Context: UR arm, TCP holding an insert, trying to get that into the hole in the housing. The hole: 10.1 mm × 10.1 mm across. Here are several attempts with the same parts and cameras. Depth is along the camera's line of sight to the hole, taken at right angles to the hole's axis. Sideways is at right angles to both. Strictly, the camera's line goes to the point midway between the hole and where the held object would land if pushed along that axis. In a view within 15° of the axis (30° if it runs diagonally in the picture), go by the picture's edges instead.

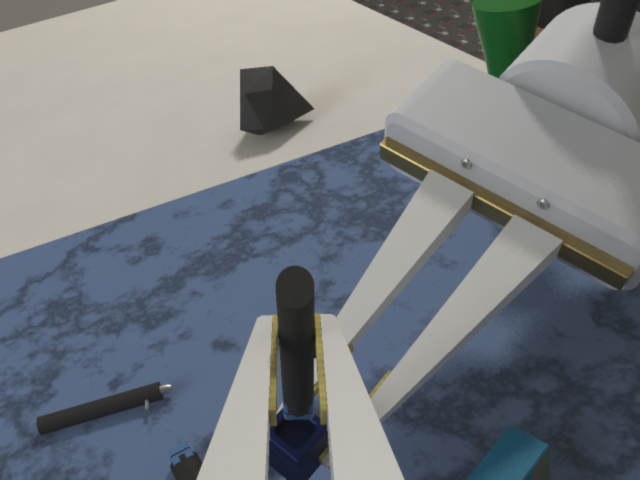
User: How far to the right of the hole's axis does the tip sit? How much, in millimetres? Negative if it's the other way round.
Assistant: +1.3

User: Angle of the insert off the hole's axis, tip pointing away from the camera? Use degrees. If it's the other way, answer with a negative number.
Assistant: 0

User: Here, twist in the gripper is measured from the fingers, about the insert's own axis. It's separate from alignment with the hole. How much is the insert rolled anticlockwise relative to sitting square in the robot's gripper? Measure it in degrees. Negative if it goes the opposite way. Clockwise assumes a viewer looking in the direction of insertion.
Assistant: 0

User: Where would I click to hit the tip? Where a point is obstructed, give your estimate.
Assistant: (298, 406)

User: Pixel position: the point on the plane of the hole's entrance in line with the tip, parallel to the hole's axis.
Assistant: (299, 424)

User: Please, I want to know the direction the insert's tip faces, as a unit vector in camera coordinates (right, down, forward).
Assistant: [0.00, 0.64, 0.77]

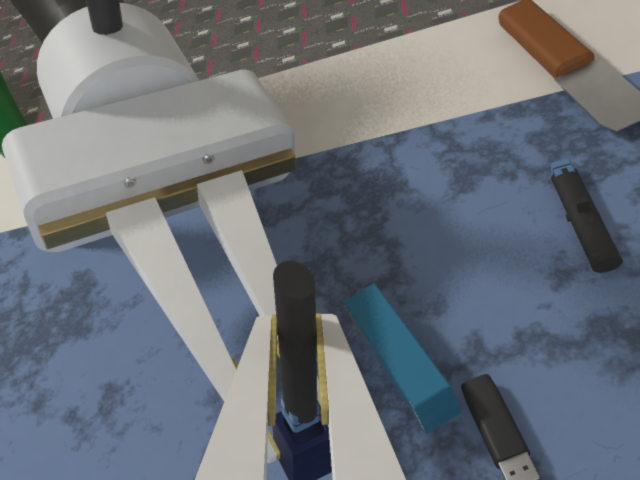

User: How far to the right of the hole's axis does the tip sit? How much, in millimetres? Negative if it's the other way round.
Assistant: -1.0

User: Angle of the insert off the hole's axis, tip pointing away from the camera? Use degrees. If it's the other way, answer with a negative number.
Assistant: 0

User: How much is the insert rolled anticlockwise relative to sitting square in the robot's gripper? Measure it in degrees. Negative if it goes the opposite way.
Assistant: +28

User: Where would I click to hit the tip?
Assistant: (300, 416)

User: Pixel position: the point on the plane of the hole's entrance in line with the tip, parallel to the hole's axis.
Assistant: (301, 436)

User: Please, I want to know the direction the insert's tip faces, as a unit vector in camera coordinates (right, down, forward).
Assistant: [0.01, 0.70, 0.71]

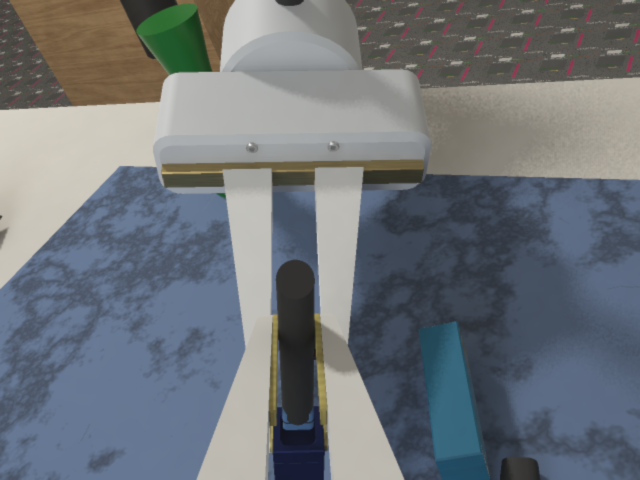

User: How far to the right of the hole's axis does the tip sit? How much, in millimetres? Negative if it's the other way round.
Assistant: 0.0

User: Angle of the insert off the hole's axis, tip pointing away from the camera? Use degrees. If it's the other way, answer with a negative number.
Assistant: 0

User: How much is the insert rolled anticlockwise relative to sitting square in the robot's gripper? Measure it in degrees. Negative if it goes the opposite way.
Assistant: 0

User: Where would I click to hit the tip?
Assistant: (298, 416)

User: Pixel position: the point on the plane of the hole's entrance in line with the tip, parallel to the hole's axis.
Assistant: (298, 428)

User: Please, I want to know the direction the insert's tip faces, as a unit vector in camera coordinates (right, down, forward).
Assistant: [0.00, 0.71, 0.71]

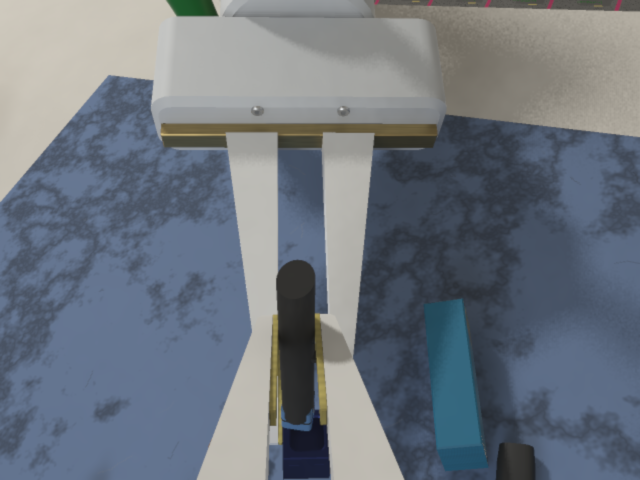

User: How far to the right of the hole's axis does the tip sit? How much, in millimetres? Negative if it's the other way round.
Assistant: -3.1

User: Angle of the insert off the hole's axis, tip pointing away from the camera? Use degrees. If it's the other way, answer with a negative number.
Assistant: -12

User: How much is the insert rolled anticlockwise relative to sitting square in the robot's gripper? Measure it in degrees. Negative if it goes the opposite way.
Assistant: -11

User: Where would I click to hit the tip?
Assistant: (298, 416)

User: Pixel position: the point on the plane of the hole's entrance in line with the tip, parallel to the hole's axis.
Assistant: (297, 428)

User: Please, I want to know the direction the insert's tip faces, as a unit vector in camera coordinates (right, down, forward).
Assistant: [0.00, 0.71, 0.71]

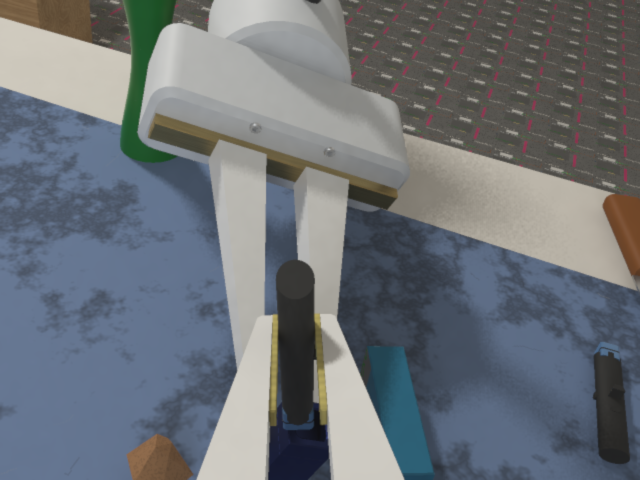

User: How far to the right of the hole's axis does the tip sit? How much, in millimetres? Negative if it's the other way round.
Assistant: -4.1

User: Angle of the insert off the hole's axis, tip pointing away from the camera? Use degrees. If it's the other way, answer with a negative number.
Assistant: +17

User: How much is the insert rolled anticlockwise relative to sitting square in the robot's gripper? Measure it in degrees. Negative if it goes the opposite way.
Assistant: 0

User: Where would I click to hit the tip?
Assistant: (298, 416)

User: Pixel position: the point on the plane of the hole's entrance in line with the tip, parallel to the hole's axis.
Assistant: (295, 420)

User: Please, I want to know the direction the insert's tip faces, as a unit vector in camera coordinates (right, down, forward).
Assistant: [0.00, 0.71, 0.71]

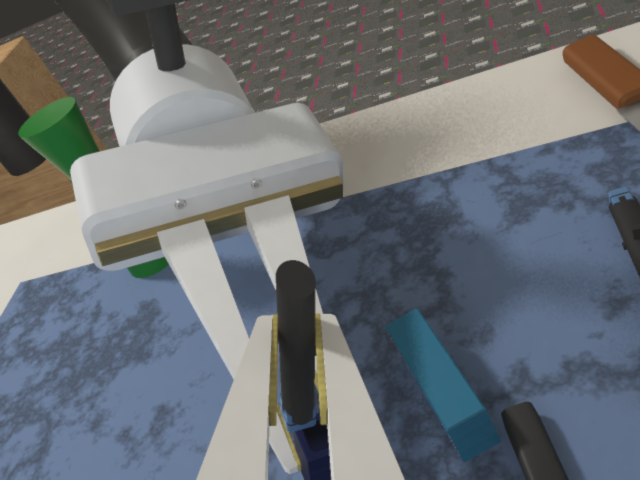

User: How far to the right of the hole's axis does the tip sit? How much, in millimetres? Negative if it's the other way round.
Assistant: -6.6

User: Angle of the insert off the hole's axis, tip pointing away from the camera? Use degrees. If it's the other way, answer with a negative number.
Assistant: +6

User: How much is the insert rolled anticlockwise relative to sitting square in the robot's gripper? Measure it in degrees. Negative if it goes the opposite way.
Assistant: +16

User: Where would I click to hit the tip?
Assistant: (298, 416)

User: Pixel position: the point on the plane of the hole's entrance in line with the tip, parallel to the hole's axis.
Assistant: (302, 441)

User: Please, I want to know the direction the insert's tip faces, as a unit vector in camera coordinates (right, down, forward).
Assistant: [0.00, 0.71, 0.71]

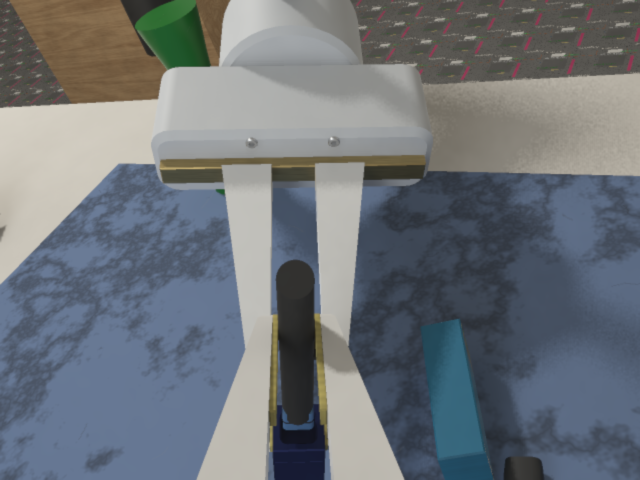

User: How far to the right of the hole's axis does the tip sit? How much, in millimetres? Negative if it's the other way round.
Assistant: -0.1

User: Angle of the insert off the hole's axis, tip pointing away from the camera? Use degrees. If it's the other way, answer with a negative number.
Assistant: 0

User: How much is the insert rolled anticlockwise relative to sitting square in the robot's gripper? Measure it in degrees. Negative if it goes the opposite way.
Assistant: 0

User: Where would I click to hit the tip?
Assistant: (298, 416)

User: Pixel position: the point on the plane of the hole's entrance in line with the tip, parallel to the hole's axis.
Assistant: (298, 421)

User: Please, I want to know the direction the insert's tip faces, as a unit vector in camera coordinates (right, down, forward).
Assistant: [0.00, 0.71, 0.71]

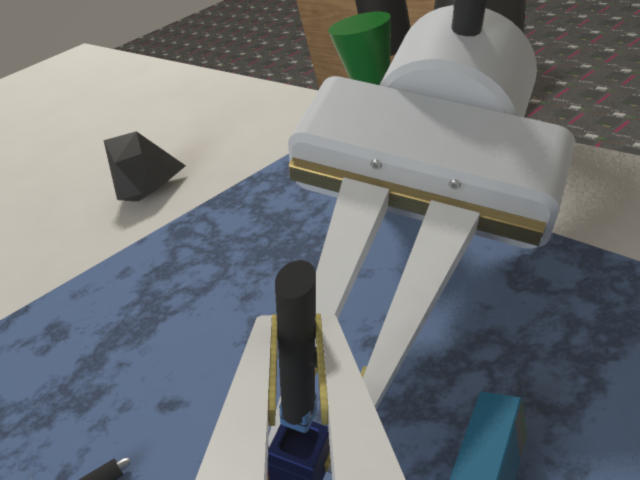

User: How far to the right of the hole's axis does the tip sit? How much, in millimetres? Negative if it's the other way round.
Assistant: -0.1

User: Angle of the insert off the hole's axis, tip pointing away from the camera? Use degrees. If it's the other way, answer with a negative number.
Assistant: 0

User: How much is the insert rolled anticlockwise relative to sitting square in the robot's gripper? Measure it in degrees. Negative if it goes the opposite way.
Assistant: -24

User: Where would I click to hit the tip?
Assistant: (298, 416)

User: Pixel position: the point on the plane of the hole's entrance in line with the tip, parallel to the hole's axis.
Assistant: (298, 440)

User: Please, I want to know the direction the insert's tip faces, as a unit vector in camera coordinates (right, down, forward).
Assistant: [0.00, 0.71, 0.70]
